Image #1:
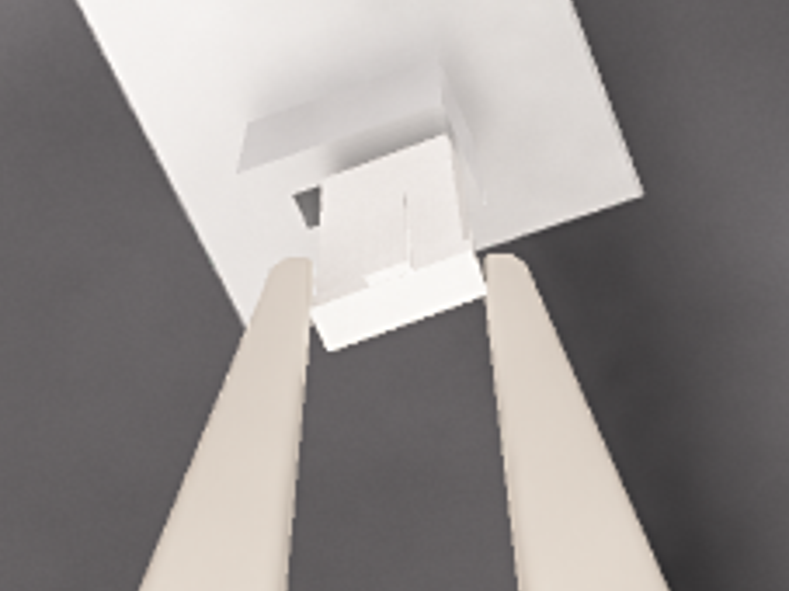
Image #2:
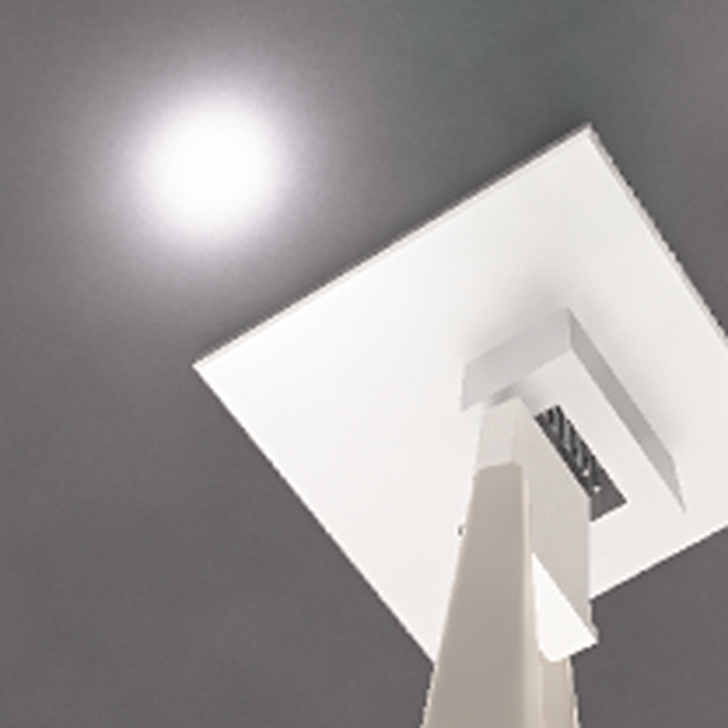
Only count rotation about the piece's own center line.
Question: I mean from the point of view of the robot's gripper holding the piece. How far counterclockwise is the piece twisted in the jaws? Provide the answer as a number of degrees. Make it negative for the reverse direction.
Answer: 20
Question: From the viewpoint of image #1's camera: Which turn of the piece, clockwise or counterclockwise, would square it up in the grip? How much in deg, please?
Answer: Clockwise, 20°
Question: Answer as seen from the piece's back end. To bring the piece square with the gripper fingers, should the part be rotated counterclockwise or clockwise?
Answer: Clockwise
